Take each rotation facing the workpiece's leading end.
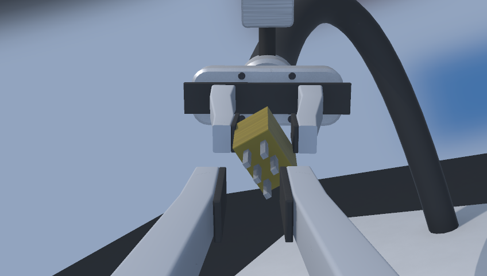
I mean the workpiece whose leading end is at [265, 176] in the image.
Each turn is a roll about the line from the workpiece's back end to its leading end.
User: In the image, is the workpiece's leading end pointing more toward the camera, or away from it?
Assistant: Toward
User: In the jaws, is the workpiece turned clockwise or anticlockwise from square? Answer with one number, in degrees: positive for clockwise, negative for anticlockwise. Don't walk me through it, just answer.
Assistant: -31
